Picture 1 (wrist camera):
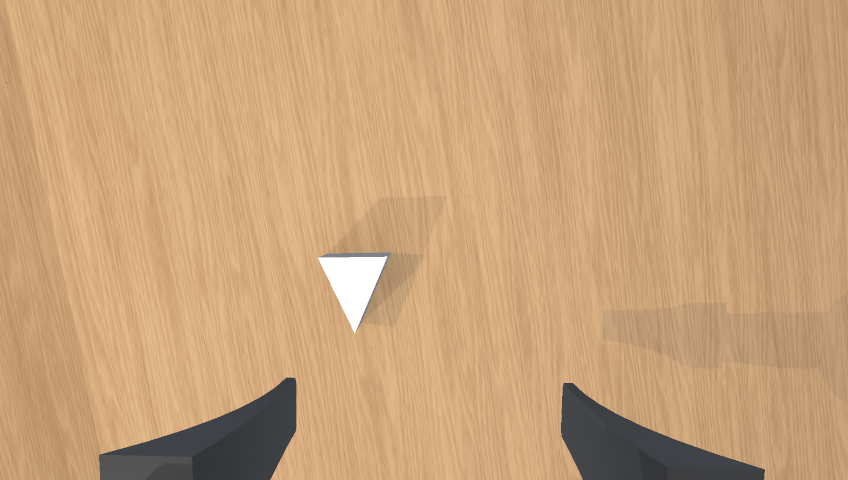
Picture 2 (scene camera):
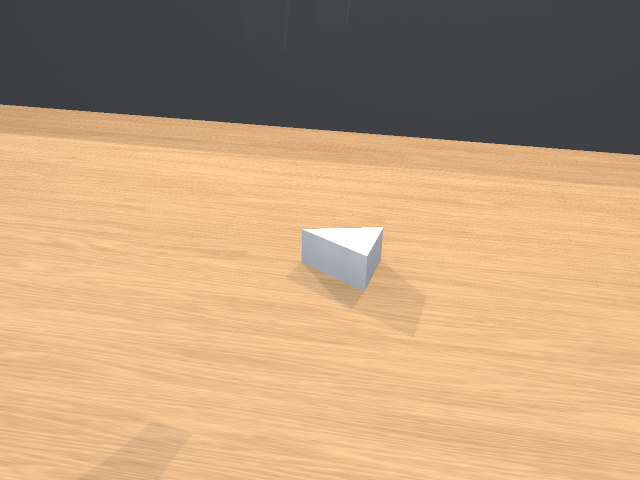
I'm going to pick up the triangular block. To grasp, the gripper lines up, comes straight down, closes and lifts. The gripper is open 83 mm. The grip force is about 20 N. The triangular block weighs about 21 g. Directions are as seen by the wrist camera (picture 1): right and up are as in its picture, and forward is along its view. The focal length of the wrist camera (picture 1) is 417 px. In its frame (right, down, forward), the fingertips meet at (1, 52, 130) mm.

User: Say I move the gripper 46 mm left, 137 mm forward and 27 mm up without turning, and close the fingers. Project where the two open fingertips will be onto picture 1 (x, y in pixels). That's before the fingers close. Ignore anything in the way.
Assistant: (290, 278) and (419, 280)

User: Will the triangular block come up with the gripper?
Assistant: Yes.

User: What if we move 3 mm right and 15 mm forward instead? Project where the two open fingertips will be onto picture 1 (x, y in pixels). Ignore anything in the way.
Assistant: (319, 386) and (557, 390)

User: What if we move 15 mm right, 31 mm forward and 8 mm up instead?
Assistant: (358, 351) and (573, 355)

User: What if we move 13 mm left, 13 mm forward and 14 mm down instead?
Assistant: (269, 430) and (511, 435)

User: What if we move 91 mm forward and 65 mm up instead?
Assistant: (348, 215) and (504, 217)

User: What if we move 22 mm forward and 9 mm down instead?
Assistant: (314, 403) and (541, 407)

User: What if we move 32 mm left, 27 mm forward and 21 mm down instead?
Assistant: (234, 431) and (453, 436)

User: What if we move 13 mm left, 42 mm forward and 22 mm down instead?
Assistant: (295, 416) and (495, 420)

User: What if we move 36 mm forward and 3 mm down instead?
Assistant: (324, 375) and (531, 379)
